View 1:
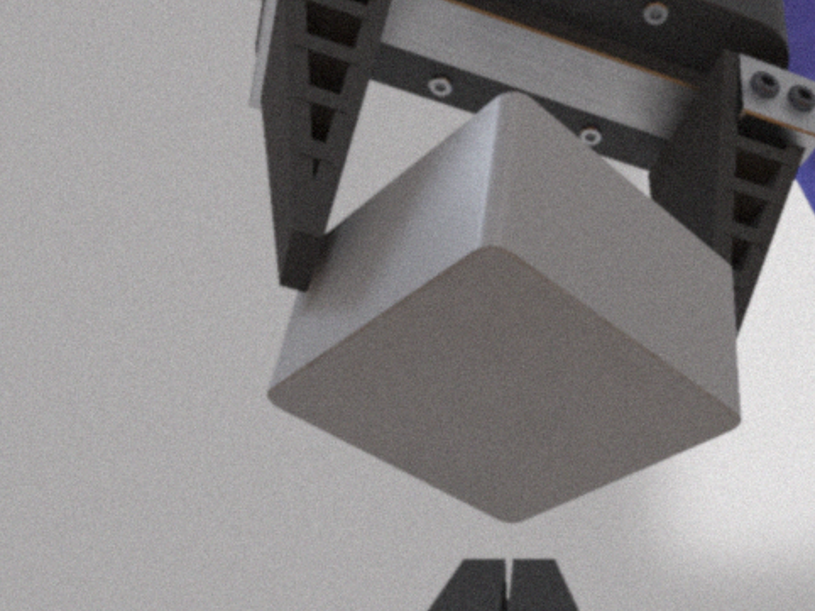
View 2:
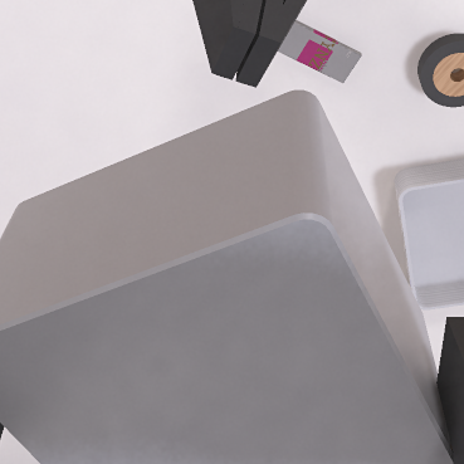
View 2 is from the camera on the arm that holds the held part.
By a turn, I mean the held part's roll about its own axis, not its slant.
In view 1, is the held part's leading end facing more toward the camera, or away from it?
toward
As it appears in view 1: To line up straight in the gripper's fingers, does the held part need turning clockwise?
no
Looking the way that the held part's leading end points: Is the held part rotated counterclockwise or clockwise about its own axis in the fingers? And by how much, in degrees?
counterclockwise, 25 deg
